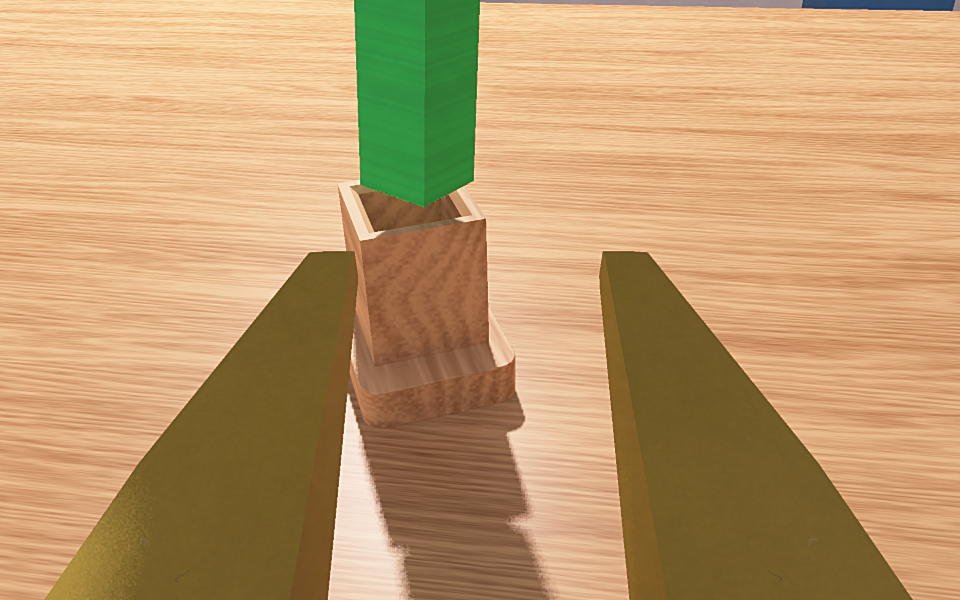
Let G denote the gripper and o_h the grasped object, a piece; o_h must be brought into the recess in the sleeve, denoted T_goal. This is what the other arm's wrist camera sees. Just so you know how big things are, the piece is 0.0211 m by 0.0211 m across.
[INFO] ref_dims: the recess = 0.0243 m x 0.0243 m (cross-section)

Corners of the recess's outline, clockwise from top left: [357, 188], [439, 174], [463, 213], [374, 228]
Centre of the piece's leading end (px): [417, 184]
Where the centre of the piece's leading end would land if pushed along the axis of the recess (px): [420, 216]
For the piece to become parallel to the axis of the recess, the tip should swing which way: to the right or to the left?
Right
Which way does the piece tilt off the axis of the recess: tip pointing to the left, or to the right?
Left
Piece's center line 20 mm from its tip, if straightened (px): [412, 112]
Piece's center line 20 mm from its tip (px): [417, 110]
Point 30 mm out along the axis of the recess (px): [400, 97]
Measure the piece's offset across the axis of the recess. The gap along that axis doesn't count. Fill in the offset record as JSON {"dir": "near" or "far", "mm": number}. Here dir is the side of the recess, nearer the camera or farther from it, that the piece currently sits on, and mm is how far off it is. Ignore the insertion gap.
{"dir": "near", "mm": 9.7}
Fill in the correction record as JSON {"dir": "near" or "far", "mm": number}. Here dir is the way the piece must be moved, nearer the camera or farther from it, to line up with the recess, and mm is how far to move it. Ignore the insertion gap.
{"dir": "far", "mm": 9.7}
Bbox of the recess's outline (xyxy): [357, 174, 463, 228]
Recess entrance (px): [408, 200]
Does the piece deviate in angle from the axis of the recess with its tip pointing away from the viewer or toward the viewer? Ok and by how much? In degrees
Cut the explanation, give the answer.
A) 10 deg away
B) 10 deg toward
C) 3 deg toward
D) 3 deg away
C
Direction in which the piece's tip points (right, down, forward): [-0.04, 0.86, 0.51]
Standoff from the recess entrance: 9.8 mm
